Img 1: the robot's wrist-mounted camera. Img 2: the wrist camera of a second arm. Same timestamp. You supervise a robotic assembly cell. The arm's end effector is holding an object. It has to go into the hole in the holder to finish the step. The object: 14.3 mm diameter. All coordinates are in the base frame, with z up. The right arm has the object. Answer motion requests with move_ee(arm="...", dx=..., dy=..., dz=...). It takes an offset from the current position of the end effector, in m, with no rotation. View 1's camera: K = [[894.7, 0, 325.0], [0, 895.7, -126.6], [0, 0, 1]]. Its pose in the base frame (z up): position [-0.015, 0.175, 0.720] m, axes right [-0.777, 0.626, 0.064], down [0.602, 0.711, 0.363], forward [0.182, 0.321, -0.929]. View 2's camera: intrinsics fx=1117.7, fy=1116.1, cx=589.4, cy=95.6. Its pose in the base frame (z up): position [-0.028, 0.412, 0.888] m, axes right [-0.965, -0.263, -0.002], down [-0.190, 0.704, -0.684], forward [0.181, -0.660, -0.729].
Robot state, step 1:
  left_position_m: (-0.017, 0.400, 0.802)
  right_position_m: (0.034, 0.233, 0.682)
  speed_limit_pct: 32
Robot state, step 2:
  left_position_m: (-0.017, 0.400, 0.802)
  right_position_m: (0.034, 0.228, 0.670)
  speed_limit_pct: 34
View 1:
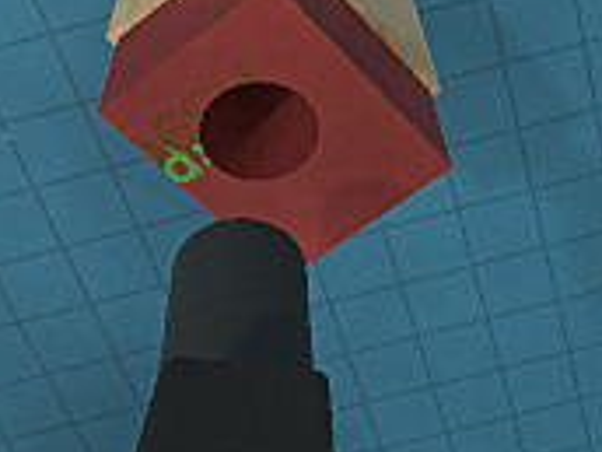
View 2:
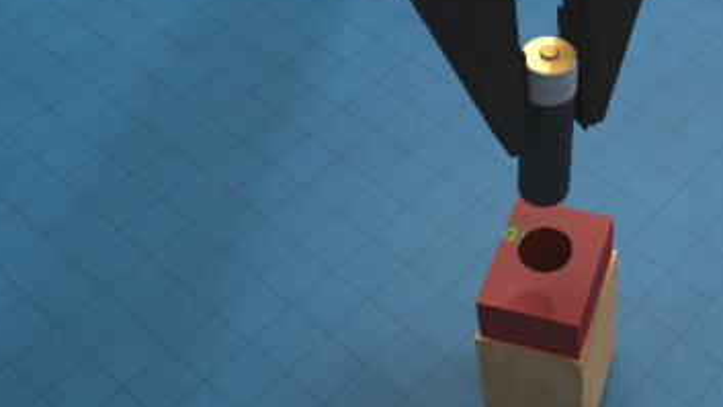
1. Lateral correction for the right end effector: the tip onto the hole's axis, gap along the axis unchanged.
move_ee(arm="right", dx=0.000, dy=0.002, dz=0.000)
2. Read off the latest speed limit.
34%
